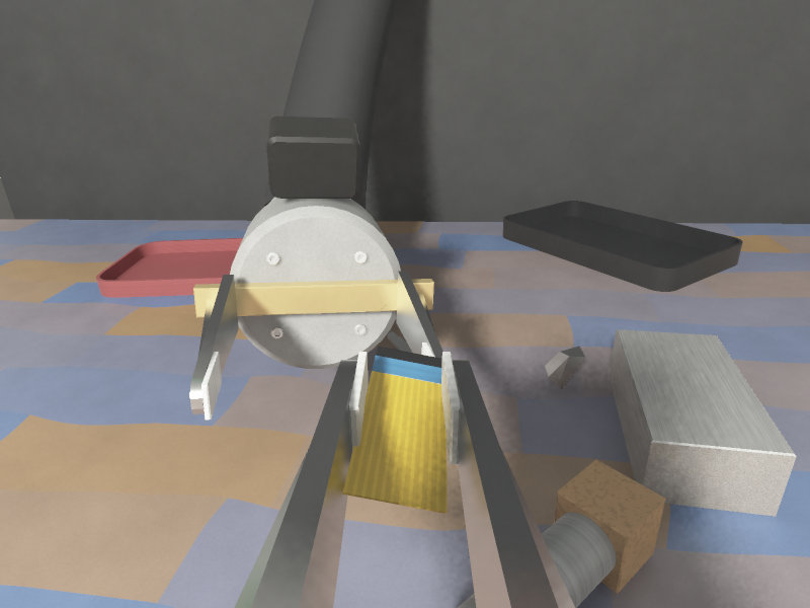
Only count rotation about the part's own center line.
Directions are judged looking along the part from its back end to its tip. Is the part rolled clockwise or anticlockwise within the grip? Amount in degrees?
10 degrees clockwise
